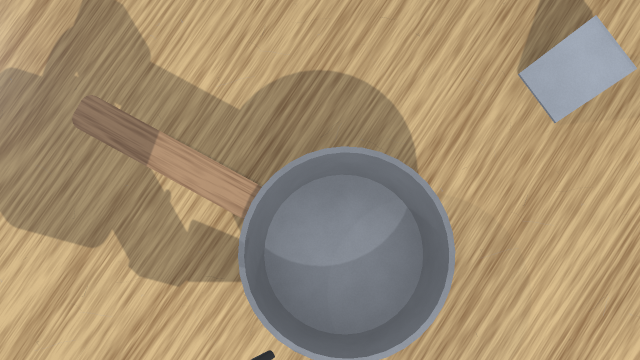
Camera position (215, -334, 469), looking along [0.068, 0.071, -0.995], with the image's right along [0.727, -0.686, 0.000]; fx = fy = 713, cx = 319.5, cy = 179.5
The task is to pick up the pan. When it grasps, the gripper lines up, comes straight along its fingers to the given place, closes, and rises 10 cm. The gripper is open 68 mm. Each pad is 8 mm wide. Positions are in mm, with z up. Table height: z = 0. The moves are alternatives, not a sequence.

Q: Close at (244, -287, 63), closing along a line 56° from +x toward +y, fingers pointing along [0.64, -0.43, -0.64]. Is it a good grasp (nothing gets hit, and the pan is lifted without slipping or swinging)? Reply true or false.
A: false

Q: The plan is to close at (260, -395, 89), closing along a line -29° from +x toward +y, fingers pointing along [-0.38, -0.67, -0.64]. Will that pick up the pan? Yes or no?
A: No

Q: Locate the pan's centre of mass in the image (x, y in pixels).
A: (332, 247)
